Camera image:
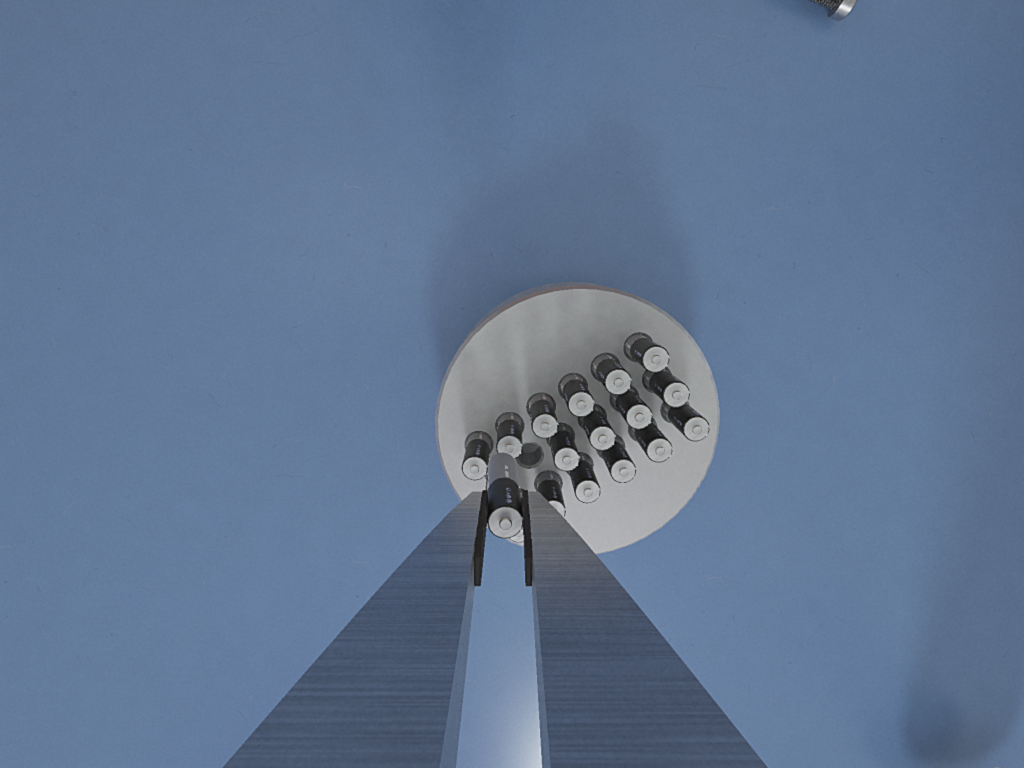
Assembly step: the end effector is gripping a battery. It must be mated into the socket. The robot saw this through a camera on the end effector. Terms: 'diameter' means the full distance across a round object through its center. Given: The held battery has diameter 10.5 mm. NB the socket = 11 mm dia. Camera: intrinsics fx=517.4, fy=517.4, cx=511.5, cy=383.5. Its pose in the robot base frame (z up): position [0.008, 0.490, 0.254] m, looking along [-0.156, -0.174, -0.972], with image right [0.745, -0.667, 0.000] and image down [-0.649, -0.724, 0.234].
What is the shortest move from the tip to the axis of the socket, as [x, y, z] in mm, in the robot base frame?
[0.7, -16.3, 0.0]
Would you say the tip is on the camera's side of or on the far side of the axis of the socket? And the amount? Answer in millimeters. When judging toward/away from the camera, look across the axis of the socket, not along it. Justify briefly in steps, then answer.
Tip at (502, 465), socket at (529, 455)
Gap along the axis ≈ 40.2 mm
Pushed straight in, it lands at (503, 430)
Its miss has a component of 25.3 px towards the camera
Scale that way ≈ 2.12 px/mm
Offset = 25.3 / 2.12 = 11.9 mm
So: 11.9 mm to the camera's side
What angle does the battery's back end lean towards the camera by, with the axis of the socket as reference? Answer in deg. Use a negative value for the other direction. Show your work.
If it were straight, the battery would be seen about 22° from end-on
It's seen about 21° from end-on
Its back end leans 22 - 21 = 1° towards the camera, so its tip points away from the camera
So: 1
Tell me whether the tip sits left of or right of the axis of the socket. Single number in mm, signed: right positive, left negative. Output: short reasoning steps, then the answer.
Tip at (502, 465), socket at (529, 455)
Gap along the axis ≈ 40.2 mm
Pushed straight in, it lands at (503, 430)
Its miss has a component of 24.8 px left
Scale that way ≈ 2.24 px/mm
Offset = 24.8 / 2.24 = 11.1 mm
So: -11.1
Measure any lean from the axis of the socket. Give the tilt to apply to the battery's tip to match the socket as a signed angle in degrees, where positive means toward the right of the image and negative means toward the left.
+2°
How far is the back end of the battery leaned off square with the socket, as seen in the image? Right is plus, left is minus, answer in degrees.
2°
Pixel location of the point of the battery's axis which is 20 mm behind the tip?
(503, 487)
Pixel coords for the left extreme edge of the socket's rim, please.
(517, 455)
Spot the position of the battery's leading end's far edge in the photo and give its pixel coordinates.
(502, 478)
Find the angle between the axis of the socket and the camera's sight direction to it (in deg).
21
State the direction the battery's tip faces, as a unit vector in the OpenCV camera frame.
[-0.04, -0.22, 0.98]
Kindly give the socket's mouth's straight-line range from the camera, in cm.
23.5 cm
